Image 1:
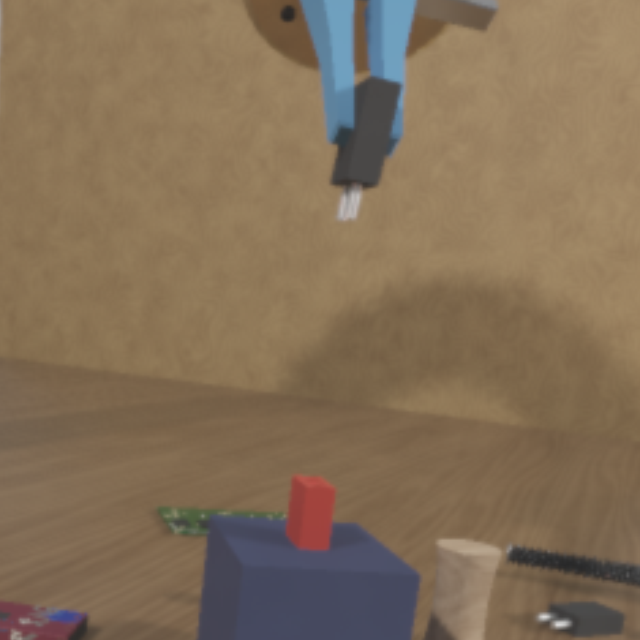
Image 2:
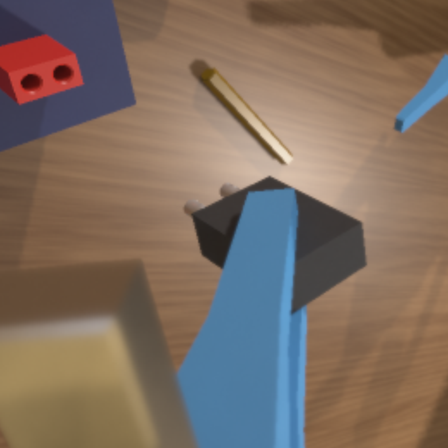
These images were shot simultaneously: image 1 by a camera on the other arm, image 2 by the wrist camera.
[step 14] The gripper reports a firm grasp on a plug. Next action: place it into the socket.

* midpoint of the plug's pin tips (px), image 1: (345,219)
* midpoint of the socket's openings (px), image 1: (313,481)
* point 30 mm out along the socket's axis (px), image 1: (326,379)
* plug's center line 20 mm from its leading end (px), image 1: (362,144)
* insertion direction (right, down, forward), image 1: [-0.09, 0.97, 0.22]
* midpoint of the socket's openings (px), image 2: (47,78)
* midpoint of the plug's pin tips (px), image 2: (209,198)
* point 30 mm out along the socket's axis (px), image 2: (101,119)
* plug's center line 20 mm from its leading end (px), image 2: (271,234)
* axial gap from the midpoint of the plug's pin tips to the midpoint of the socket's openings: 74.4 mm
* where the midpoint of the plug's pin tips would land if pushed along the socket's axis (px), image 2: (50,79)
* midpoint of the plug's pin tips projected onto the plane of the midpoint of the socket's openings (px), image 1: (313,482)

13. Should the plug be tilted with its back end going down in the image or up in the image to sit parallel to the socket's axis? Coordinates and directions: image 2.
down

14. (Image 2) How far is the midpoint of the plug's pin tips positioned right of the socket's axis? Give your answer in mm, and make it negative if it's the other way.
0.6

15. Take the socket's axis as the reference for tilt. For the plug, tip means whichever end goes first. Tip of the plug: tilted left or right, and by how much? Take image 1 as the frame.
Left by 6.0°

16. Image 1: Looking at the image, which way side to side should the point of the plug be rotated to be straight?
Right
